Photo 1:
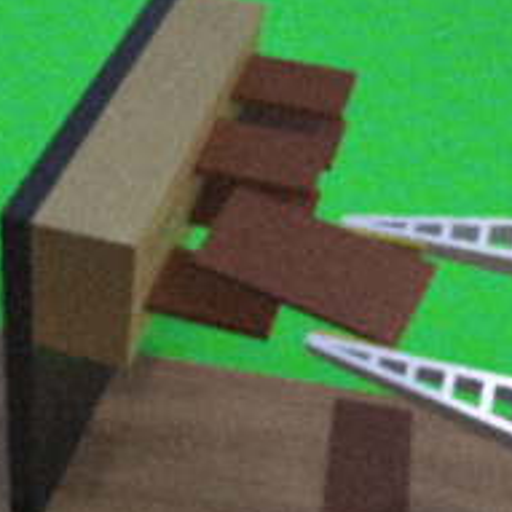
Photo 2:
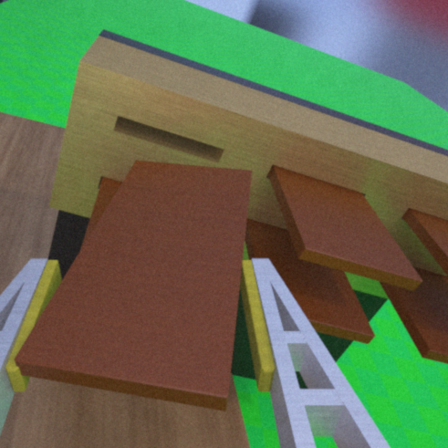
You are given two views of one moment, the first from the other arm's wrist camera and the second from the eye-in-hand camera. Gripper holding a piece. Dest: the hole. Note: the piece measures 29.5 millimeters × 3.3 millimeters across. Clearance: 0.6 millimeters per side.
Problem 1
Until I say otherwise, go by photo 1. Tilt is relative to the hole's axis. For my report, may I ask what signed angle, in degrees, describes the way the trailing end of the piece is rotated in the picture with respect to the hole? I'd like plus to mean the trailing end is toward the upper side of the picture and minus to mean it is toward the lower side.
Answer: -9.1°
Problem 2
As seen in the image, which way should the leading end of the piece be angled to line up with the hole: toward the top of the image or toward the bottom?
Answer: bottom
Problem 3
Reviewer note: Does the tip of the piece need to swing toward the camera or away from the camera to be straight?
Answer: The tip needs to swing 6.0° toward the camera.
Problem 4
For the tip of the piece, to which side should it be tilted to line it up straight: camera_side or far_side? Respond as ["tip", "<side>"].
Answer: ["tip", "camera_side"]
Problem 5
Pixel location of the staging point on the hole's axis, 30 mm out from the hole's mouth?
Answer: (263, 249)
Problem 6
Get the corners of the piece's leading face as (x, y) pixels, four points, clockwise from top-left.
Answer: (236, 185), (236, 191), (189, 266), (189, 259)
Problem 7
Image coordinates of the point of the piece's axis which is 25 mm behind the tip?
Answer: (291, 257)
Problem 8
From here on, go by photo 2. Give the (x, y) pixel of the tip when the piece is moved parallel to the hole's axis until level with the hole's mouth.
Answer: (191, 148)
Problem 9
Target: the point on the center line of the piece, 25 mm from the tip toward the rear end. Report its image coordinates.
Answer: (172, 226)
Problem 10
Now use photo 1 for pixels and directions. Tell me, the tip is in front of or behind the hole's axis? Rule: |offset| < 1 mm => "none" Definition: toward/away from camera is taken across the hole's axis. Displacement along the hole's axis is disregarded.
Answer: Behind
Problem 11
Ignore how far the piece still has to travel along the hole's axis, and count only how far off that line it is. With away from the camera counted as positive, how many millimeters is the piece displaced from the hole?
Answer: 5.4 mm
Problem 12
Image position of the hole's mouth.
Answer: (163, 226)
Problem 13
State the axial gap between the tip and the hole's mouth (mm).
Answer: 13.4 mm
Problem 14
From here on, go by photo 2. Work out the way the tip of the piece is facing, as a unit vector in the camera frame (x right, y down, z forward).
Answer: [0.19, -0.53, 0.83]
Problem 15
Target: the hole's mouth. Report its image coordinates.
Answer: (169, 140)
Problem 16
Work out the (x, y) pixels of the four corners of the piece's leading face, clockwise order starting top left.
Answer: (136, 159), (252, 170), (250, 181), (136, 171)
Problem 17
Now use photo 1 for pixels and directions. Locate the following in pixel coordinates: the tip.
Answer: (213, 225)
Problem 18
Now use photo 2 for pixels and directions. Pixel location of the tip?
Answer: (192, 170)
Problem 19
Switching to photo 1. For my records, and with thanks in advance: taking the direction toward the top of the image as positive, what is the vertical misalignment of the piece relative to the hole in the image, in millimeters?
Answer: +3.7 mm
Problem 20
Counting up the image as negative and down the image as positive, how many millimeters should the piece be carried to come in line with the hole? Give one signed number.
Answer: +3.7 mm
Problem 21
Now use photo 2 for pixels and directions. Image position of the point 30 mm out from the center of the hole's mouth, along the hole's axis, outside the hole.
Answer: (167, 196)
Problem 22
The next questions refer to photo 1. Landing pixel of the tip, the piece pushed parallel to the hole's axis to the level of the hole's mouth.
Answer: (169, 215)
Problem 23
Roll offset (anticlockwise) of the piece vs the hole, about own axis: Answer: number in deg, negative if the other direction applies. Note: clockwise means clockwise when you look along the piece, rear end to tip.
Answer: 18.8
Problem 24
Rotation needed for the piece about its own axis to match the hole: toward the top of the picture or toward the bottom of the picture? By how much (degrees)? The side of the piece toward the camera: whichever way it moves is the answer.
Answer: Up, 18.8°
